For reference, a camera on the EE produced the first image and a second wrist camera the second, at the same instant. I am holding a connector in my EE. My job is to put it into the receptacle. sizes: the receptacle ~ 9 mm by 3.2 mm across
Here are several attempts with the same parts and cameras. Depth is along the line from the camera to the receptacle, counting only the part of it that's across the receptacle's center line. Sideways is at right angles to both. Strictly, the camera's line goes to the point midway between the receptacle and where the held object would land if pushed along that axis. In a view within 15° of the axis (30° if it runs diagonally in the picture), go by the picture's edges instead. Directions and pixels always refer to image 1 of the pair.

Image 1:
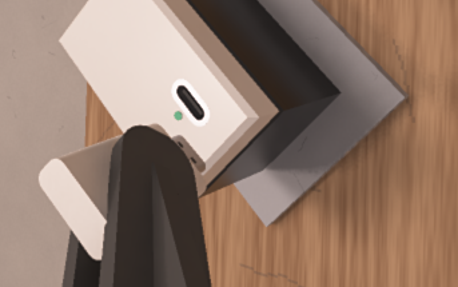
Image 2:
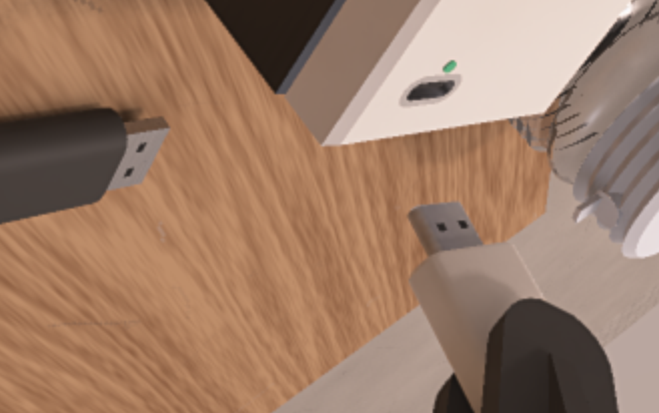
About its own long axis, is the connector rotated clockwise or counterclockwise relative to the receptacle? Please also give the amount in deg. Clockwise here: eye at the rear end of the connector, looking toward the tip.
0°

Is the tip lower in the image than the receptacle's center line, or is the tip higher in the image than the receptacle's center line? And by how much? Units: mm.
9.5 mm lower

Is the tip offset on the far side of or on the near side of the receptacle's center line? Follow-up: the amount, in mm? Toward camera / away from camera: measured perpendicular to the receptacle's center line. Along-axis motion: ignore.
7.7 mm to the near side
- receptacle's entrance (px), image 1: [190, 102]
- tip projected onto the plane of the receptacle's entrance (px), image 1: [232, 138]
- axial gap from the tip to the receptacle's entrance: 15.7 mm

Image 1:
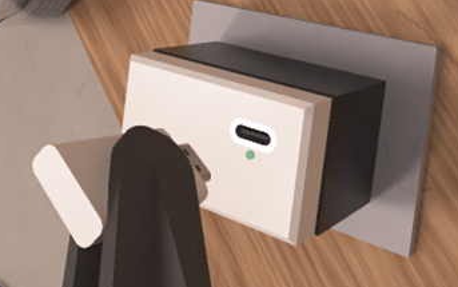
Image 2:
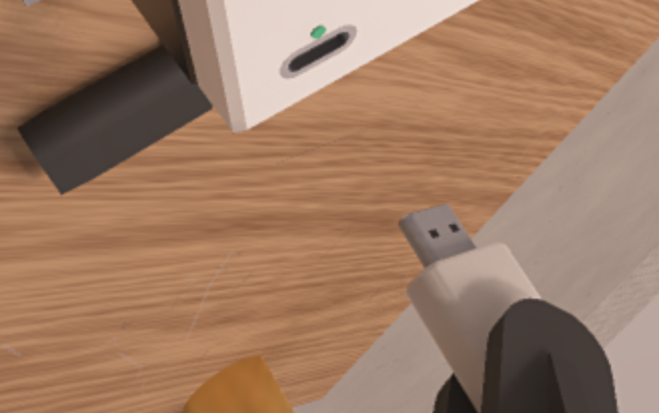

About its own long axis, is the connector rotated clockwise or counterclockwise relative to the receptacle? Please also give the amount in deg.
36° clockwise

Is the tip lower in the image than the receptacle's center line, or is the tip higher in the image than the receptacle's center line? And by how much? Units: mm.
1.4 mm lower

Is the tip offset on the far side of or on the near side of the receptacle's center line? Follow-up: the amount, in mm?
2.1 mm to the near side
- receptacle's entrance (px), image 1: [252, 135]
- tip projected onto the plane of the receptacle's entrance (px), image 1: [262, 138]
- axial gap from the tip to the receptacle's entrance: 25.7 mm

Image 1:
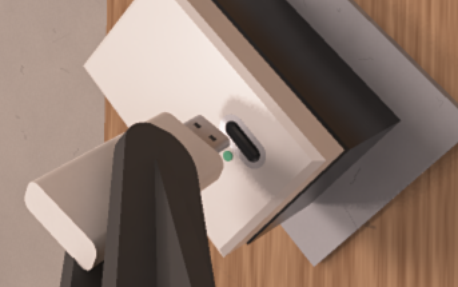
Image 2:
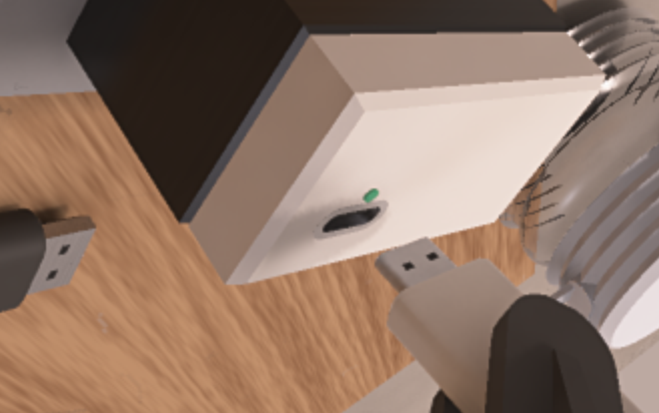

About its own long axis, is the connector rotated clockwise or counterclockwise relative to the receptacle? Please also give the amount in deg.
13° counterclockwise

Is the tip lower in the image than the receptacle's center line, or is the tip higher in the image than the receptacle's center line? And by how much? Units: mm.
3.7 mm higher

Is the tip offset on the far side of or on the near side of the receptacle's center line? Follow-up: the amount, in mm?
1.4 mm to the far side
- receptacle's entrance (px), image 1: [242, 141]
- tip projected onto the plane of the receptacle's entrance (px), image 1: [229, 124]
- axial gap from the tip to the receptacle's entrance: 5.8 mm

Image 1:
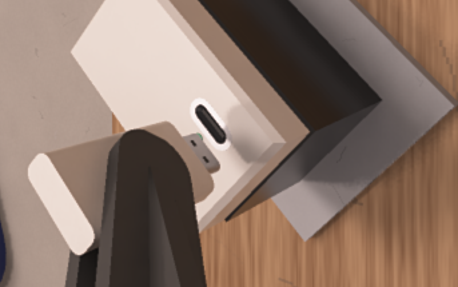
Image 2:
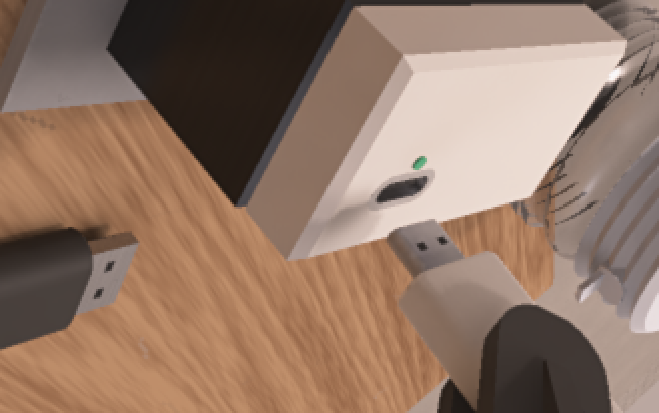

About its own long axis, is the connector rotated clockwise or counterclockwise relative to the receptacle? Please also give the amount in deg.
0°

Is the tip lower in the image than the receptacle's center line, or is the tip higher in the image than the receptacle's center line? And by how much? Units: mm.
4.5 mm lower

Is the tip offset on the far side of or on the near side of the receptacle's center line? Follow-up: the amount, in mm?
1.4 mm to the near side
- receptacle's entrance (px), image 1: [210, 124]
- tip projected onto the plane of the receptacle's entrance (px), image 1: [224, 144]
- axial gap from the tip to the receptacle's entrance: 6.1 mm

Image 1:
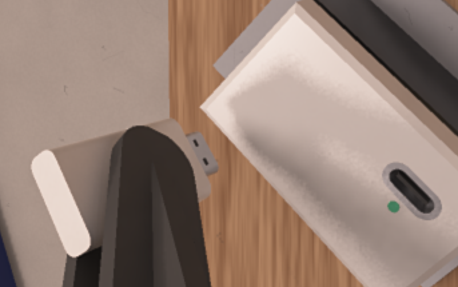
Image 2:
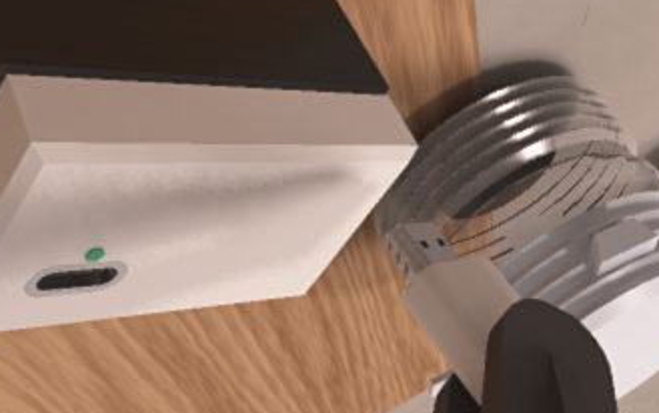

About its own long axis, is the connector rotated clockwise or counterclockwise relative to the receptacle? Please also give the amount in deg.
11° clockwise

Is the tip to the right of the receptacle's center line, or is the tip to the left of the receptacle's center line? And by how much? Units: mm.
34.4 mm left

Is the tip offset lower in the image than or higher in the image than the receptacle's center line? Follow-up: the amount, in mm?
4.2 mm higher
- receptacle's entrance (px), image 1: [411, 191]
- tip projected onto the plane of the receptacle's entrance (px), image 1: [228, 136]
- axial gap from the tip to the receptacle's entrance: 10.7 mm

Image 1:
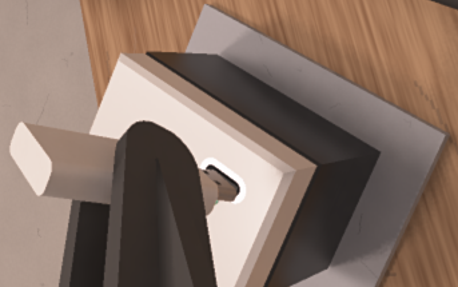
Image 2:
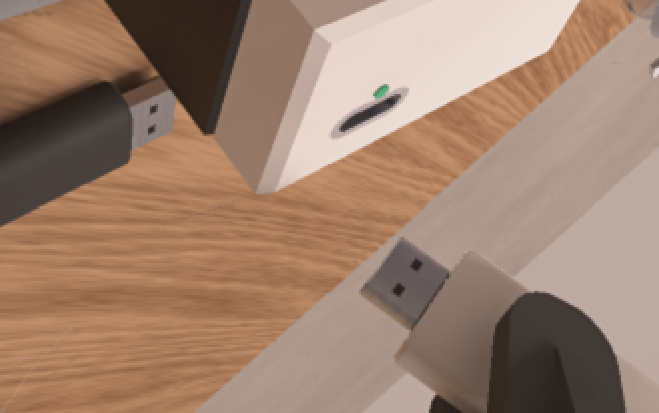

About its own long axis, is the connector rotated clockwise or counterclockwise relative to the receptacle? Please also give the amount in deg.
3° counterclockwise

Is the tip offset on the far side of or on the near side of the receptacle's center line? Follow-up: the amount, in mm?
9.4 mm to the near side
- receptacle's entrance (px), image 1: [222, 180]
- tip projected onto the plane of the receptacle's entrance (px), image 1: [263, 177]
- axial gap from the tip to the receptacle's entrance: 14.3 mm
